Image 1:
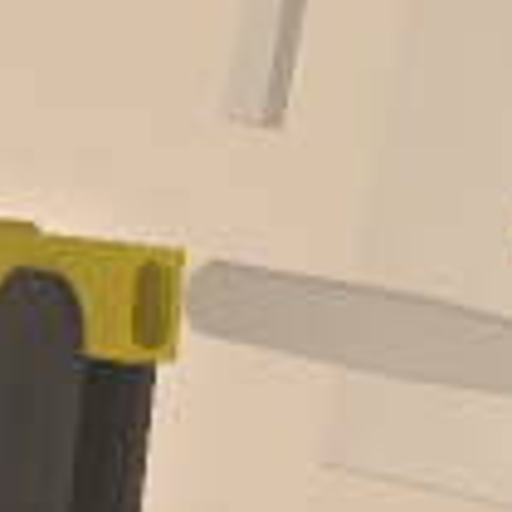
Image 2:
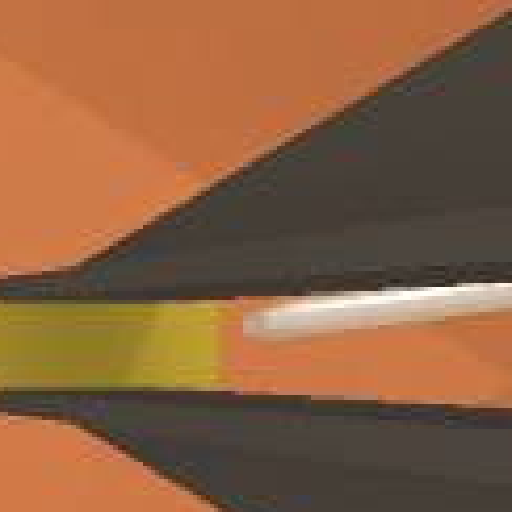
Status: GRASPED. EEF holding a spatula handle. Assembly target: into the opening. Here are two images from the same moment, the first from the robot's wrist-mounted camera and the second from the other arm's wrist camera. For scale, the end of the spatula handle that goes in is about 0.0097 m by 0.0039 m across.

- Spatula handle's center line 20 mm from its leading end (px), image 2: (386, 306)
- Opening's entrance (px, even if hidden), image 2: (183, 345)
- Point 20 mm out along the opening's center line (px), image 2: (320, 345)
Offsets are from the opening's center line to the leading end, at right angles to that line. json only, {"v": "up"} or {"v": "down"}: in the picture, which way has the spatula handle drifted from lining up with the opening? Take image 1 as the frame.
{"v": "up"}
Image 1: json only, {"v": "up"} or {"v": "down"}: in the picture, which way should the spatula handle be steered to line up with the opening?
{"v": "down"}
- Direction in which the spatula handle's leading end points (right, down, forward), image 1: [-0.66, -0.17, 0.73]
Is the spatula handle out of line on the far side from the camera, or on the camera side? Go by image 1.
On the camera side, 3 mm.
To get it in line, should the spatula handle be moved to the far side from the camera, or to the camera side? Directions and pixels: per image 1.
To the far side from the camera, 3 mm.
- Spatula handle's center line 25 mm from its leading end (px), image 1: (304, 316)
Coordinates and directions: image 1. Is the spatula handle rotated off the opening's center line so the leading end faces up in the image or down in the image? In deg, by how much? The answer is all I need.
1.8° up
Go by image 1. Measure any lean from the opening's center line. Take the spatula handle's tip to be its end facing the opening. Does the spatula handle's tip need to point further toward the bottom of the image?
Yes
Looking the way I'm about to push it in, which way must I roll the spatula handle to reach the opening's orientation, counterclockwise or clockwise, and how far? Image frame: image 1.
Counterclockwise, 10.1°.
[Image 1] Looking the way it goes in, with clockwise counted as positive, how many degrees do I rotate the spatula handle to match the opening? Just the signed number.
-10.1
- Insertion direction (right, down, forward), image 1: [-0.74, -0.14, 0.66]
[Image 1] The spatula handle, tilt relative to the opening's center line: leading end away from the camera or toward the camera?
Away
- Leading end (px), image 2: (254, 323)
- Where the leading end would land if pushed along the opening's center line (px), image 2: (172, 322)
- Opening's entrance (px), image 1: (152, 304)
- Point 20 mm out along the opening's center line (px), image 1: (248, 319)
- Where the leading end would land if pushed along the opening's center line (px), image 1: (136, 285)
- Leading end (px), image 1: (192, 293)
